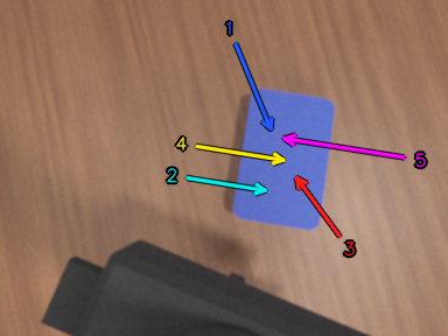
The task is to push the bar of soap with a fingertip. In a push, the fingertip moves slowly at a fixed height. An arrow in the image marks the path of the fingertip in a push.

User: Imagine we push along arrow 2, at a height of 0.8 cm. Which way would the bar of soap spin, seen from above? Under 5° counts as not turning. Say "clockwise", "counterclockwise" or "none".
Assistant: counterclockwise
